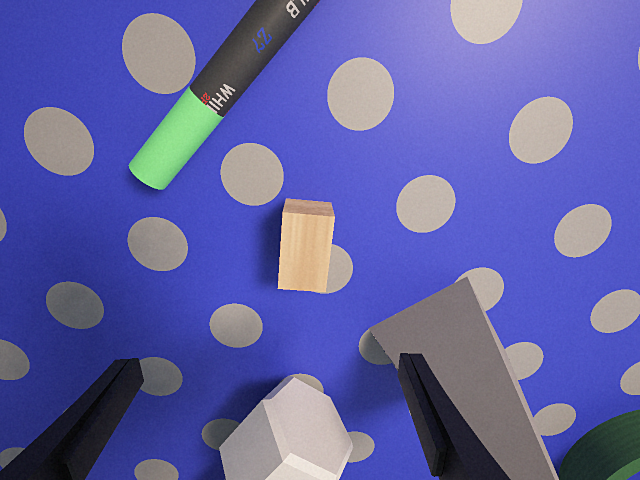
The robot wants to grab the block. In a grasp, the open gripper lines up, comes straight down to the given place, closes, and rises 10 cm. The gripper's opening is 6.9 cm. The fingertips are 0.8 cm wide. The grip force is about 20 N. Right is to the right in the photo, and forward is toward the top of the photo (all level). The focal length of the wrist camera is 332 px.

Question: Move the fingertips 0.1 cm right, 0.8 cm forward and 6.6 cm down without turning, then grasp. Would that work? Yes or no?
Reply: Yes

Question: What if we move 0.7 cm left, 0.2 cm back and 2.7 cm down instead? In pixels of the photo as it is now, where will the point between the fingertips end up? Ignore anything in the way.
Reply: (260, 315)

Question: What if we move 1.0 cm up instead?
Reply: (267, 397)

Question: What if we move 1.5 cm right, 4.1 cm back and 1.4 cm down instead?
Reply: (324, 429)

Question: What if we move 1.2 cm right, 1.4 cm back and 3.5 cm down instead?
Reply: (315, 329)

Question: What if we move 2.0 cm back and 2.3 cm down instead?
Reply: (281, 364)

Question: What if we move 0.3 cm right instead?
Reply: (284, 366)
